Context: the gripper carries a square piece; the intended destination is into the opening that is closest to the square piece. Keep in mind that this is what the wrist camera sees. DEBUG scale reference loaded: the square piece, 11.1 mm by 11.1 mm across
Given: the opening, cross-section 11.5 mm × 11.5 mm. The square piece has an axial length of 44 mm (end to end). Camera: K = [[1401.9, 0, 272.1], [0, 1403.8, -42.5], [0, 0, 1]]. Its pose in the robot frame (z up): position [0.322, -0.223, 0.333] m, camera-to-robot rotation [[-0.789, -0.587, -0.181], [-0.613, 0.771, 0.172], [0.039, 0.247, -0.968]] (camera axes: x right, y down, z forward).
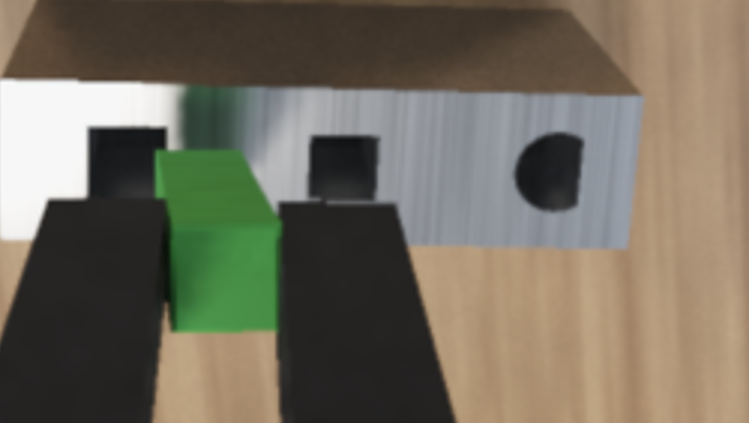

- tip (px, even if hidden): (197, 190)
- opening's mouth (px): (126, 163)
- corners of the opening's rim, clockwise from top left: (85, 123), (168, 125), (166, 202), (84, 200)
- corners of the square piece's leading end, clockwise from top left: (160, 153), (236, 153), (234, 228), (159, 229)
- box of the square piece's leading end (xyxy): [159, 153, 236, 229]
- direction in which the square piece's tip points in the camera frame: [-0.12, -0.04, 0.99]
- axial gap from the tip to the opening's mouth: 10.7 mm
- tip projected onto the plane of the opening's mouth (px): (198, 159)
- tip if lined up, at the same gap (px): (121, 195)
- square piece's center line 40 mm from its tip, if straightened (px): (192, 347)

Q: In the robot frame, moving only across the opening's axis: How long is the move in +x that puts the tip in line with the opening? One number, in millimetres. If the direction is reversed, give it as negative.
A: +7.7

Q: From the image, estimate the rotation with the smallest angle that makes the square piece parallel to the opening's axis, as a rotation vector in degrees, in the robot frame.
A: [-12, -4, 0]

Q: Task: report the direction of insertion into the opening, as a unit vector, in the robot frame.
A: [0.00, 0.00, -1.00]

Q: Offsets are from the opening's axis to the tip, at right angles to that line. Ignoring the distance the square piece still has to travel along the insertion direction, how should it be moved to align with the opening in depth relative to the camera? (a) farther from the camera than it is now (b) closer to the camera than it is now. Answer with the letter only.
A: a

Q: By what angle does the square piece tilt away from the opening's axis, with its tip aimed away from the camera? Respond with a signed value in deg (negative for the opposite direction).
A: +12

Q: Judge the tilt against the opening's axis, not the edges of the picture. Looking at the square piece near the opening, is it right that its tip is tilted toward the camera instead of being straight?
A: No

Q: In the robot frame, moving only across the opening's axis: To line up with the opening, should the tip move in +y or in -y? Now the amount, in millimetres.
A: +y, 6.5 mm

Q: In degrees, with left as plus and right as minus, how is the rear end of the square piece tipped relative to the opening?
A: -3°

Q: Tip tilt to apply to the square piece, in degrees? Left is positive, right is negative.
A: -3°

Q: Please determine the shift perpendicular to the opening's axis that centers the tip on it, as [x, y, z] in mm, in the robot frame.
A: [7.7, 6.5, 0.0]
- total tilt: 13°
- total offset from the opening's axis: 10.1 mm
